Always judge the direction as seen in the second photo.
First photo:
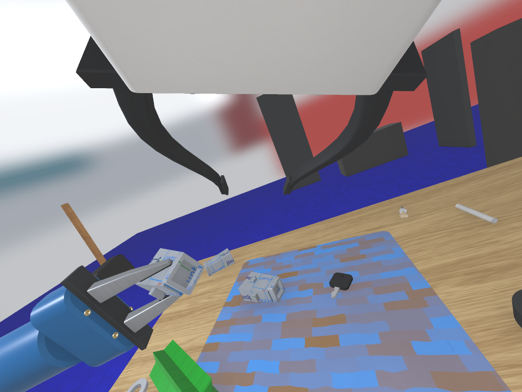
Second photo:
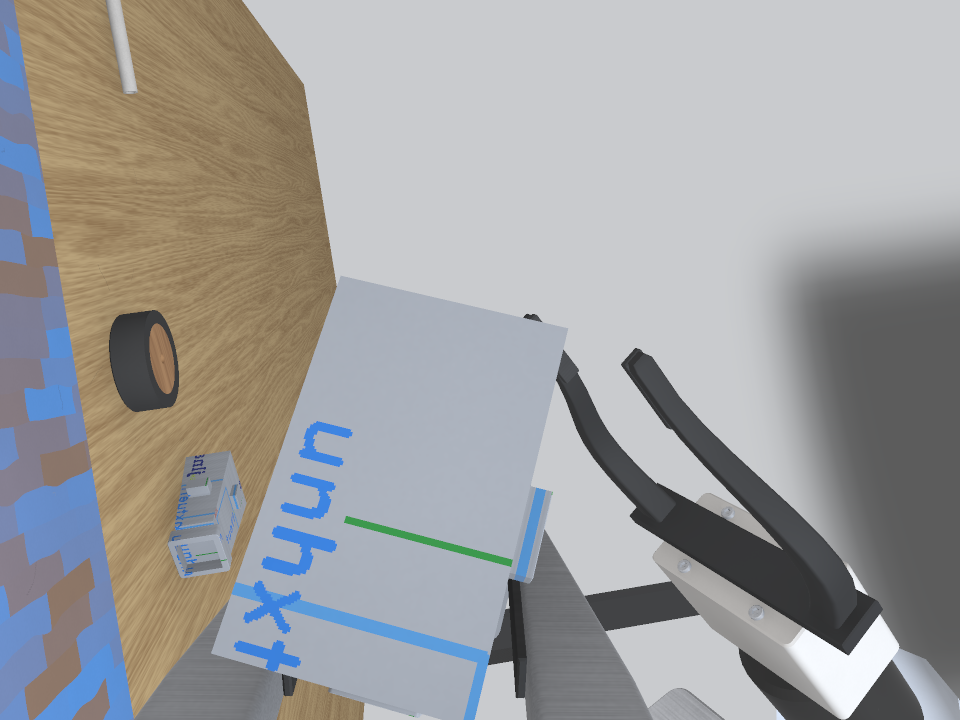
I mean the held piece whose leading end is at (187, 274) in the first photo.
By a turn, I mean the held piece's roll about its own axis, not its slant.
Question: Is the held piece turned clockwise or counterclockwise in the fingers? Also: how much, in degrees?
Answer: 14° clockwise
